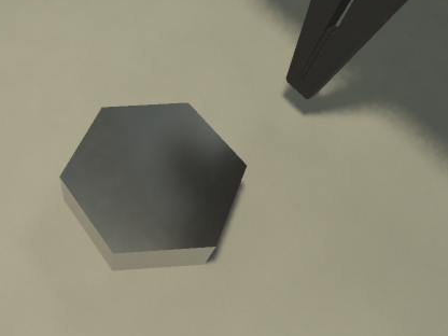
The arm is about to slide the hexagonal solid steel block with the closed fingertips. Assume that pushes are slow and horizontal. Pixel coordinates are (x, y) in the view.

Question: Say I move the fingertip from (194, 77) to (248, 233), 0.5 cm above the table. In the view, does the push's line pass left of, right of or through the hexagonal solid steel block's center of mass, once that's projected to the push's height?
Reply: Right of it

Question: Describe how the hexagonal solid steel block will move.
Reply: It slides, and turns clockwise by about 15° (seen from above).
